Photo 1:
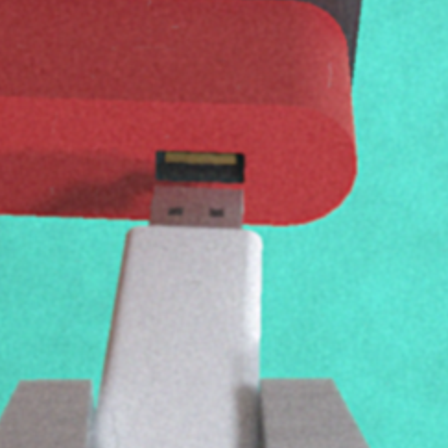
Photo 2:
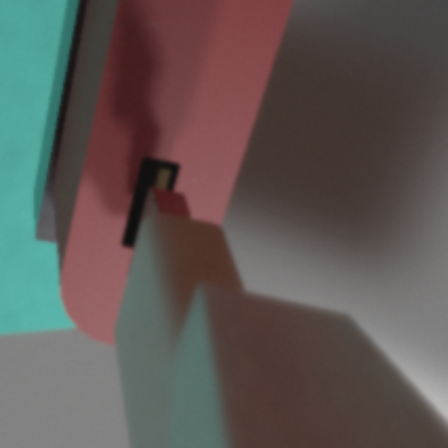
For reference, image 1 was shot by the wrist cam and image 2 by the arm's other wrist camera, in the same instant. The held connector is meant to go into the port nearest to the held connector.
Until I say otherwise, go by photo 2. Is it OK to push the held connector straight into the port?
Yes. It's lined up and straight, so slide it straight in.
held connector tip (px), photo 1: (198, 200)
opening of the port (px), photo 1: (200, 167)
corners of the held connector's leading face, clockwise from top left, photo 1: (153, 185), (243, 188), (242, 216), (153, 212)
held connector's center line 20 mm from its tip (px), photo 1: (189, 297)
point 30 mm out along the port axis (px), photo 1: (186, 308)
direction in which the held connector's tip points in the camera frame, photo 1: [0.08, -0.67, 0.74]
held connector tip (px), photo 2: (155, 235)
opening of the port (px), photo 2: (149, 206)
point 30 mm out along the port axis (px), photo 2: (180, 330)
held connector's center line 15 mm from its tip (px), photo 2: (170, 297)
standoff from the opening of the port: 7.8 mm
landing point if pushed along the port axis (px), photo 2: (148, 207)
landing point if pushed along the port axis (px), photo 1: (201, 168)
